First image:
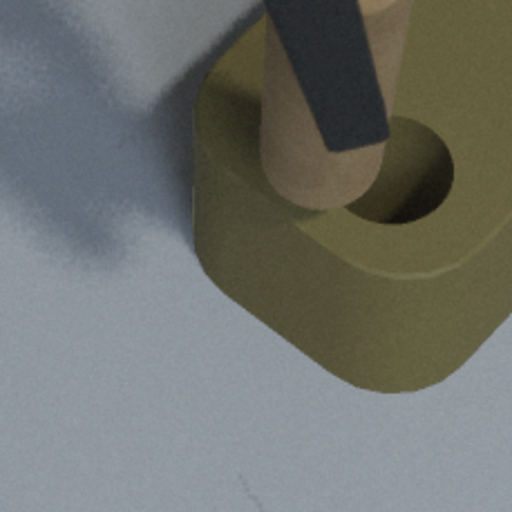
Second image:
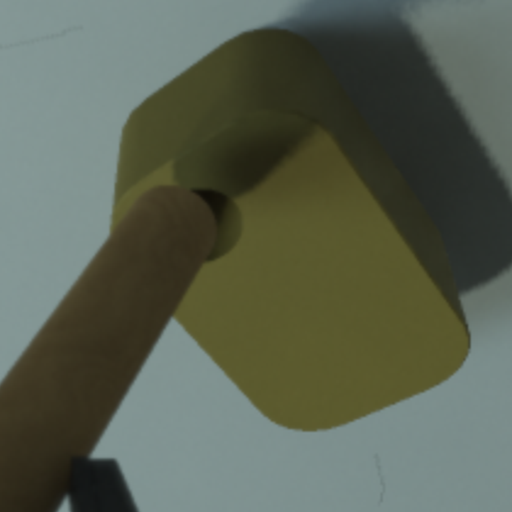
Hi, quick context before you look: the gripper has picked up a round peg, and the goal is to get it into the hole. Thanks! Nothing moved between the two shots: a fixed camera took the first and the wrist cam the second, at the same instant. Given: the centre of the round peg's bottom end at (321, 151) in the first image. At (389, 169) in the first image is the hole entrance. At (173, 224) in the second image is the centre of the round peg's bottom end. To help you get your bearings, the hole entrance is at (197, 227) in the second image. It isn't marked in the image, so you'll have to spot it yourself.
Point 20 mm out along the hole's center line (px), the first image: (399, 77)
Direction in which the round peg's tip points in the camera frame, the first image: [0.06, 0.23, 0.97]
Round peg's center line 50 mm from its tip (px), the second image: (40, 426)
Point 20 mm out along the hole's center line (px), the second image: (196, 301)
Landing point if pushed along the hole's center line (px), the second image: (175, 176)
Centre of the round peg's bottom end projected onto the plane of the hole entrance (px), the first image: (316, 213)
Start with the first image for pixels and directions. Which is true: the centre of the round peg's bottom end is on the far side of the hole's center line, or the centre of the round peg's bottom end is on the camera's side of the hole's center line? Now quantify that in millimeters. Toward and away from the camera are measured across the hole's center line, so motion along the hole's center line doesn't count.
Camera's side, 6.8 mm
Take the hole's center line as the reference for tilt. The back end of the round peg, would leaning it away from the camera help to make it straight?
Yes
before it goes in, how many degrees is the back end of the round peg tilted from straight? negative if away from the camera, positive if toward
+18°
